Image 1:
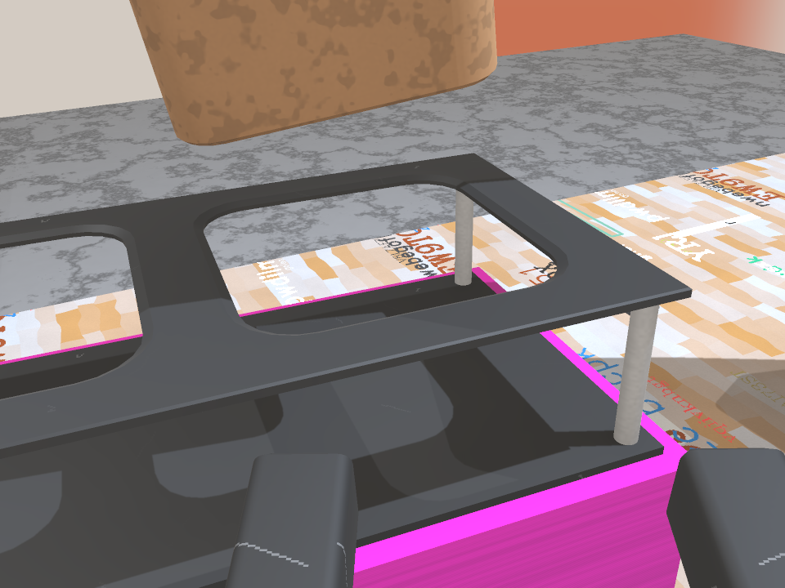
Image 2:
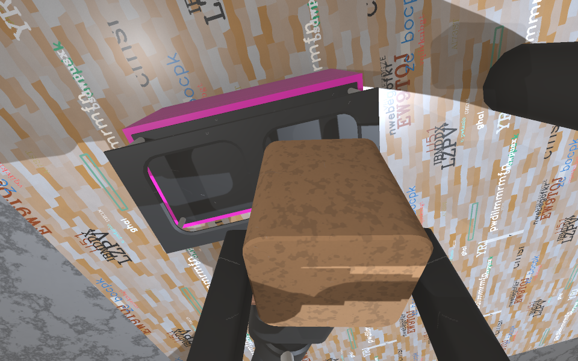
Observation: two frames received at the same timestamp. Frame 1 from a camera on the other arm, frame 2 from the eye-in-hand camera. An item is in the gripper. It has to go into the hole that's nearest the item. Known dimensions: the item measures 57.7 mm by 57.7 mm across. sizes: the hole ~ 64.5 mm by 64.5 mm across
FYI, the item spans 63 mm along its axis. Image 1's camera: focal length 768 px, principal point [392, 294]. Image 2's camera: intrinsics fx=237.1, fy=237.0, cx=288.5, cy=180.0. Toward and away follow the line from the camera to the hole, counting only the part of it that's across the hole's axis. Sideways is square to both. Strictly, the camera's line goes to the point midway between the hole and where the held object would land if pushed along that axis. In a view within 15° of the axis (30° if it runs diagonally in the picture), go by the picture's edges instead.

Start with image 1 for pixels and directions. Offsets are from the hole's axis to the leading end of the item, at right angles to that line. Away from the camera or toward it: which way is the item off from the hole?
away

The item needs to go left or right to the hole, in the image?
Right

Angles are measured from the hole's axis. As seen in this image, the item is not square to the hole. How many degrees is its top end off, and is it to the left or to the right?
7 degrees, to the left

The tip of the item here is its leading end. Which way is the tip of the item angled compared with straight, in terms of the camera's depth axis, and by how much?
Away from the camera, 10°

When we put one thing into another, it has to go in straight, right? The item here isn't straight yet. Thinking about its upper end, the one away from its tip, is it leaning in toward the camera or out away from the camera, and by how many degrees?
In toward the camera, 10 degrees.

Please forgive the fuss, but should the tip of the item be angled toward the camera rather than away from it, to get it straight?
Yes

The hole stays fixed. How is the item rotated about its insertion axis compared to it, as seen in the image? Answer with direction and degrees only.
clockwise 9 degrees

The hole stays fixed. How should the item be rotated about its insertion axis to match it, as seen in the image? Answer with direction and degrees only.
counterclockwise 9 degrees

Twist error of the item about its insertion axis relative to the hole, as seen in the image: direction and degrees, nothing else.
clockwise 9°
